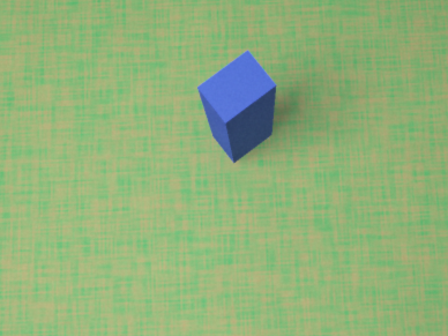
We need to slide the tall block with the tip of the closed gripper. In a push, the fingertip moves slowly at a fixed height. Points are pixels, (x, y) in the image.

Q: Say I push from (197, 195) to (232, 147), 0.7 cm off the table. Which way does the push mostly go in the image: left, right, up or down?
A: up

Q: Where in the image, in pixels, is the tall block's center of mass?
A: (239, 114)

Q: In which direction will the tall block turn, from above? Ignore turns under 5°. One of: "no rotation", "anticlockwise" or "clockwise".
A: no rotation
